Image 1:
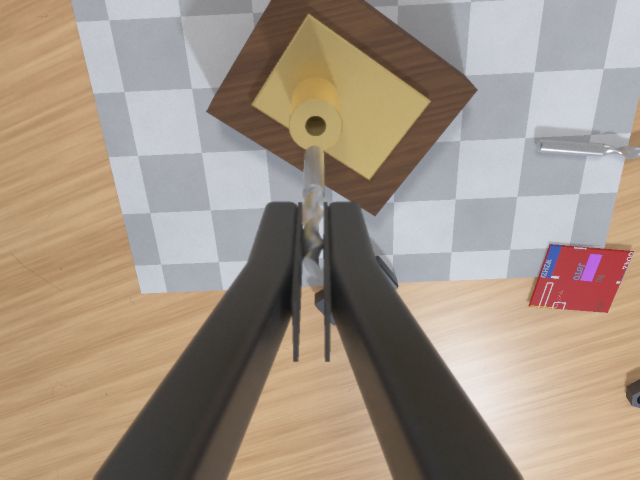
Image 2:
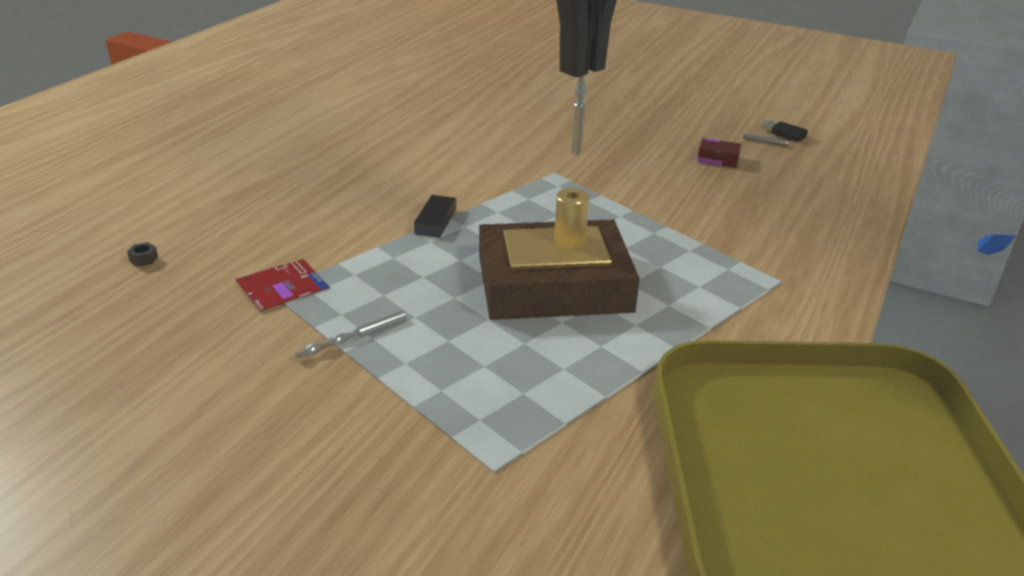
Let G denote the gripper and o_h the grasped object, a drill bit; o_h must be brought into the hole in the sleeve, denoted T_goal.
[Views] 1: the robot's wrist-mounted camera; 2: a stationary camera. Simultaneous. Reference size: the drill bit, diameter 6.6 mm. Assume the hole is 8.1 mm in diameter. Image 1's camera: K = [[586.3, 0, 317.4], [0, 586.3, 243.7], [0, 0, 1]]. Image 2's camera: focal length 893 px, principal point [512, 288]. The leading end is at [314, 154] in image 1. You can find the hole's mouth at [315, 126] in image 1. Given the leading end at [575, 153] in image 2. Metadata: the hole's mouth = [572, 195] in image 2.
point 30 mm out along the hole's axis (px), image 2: [575, 151]
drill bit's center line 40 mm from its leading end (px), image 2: [580, 91]
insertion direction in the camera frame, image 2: [-0.02, 0.83, 0.56]
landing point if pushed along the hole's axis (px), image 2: [573, 194]
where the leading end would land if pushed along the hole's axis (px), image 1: [314, 126]

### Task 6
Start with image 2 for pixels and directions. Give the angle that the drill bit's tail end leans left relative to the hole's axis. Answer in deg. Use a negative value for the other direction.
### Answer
0

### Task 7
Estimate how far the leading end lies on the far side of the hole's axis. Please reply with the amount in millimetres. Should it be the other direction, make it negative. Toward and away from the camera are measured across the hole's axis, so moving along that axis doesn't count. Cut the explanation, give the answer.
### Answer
1

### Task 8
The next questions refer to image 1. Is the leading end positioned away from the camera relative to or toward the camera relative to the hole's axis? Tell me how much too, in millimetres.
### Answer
0 mm
